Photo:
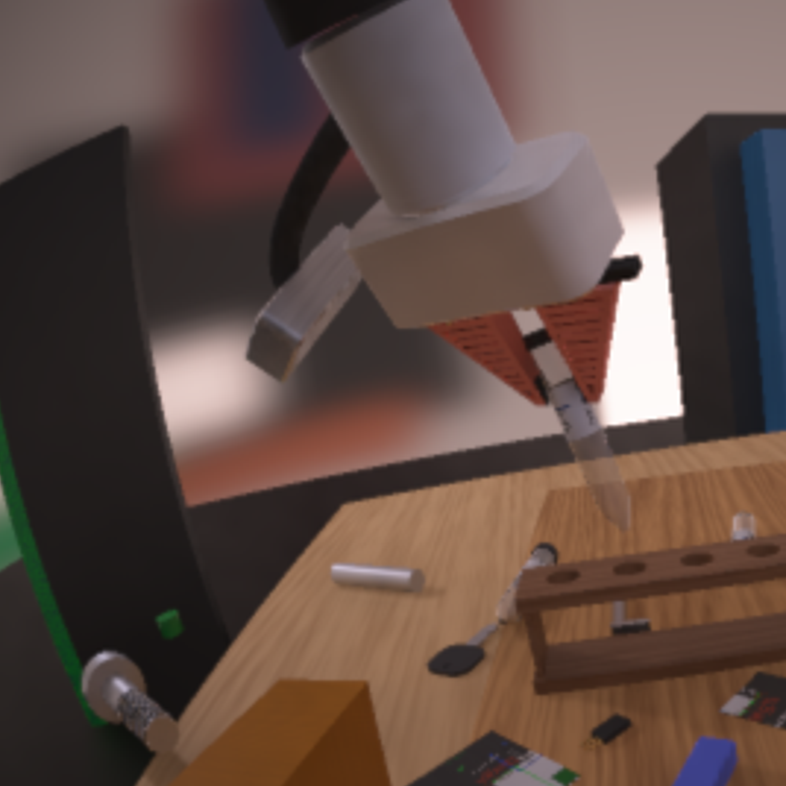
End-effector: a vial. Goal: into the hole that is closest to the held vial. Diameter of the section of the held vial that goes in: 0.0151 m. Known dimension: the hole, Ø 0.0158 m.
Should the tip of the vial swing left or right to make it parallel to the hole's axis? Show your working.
Tip at [625, 529]
50 mm back along its center line: [581, 426]
If it were straight, that would be at [610, 418]
The difference has a component of 30.4 px left
At about 2.38 px/mm, that's 30.4 / 2.38 = 12.8 mm
Its tail end leans asin(12.8 / 50) = 15° that way, so its tip points right
Final answer: Left
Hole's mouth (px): [630, 568]
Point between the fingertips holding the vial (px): [570, 398]
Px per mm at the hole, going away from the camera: 0.9
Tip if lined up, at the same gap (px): [624, 530]
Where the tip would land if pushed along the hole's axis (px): [631, 567]
